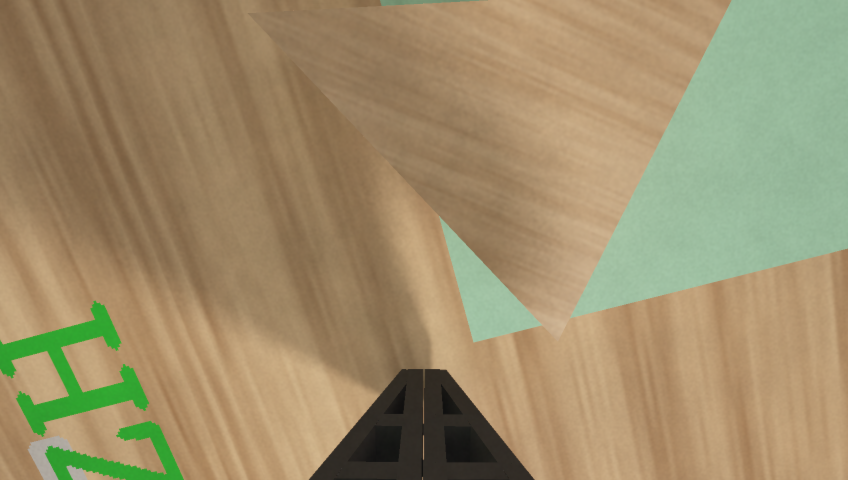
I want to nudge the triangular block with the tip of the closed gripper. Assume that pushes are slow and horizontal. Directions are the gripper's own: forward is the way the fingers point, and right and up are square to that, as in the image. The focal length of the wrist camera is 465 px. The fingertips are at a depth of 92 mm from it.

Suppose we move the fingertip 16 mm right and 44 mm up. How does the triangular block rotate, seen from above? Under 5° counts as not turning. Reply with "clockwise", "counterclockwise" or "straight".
counterclockwise

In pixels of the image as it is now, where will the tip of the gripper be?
(517, 175)

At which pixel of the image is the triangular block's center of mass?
(499, 127)
